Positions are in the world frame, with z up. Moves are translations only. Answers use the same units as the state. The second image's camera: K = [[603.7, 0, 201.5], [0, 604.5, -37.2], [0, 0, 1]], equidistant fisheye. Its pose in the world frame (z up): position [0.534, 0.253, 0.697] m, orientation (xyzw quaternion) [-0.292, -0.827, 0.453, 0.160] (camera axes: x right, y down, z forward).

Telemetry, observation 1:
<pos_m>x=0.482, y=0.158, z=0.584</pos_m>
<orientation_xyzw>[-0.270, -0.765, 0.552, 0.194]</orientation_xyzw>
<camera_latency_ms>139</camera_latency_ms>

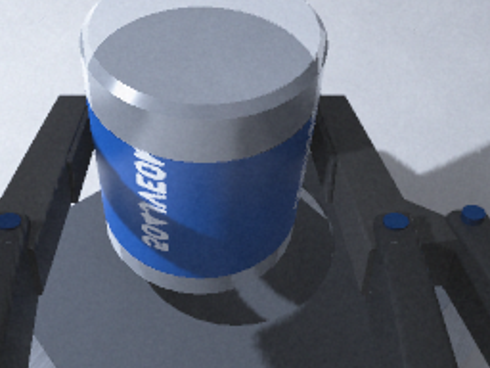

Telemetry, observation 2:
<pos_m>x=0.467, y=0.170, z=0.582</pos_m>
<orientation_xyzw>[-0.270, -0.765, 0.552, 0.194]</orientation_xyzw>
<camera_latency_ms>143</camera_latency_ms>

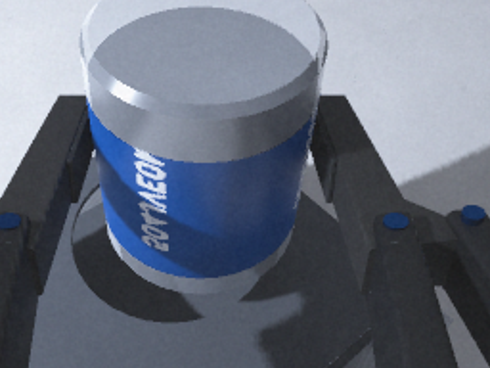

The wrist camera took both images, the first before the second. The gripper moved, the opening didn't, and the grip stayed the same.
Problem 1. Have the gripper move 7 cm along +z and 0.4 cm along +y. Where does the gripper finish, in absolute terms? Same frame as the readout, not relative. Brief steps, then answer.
Now at x=0.467, y=0.170, z=0.582
Move by x=0.000, y=0.004, z=0.070
x: 0.467 + 0.000 = 0.467
y: 0.170 + 0.004 = 0.174
z: 0.582 + 0.070 = 0.652
Answer: x=0.467, y=0.174, z=0.652
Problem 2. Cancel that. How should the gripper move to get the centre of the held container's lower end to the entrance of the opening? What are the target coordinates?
x=0.474, y=0.165, z=0.573
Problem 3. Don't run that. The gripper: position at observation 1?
x=0.482, y=0.158, z=0.584
